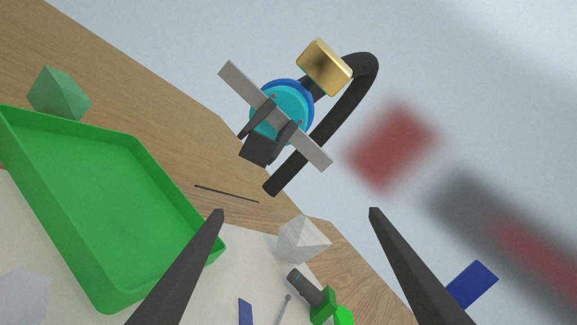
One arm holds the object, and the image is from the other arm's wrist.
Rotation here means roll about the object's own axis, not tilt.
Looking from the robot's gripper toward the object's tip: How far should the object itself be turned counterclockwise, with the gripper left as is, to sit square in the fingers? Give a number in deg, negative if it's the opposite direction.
16

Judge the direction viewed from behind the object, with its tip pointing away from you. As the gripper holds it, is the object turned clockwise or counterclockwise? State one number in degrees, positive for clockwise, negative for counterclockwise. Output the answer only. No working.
16

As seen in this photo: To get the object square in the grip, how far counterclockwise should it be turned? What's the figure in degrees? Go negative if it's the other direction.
-16

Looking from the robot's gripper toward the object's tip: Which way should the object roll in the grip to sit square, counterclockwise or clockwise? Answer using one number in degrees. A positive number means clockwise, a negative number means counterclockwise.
-16
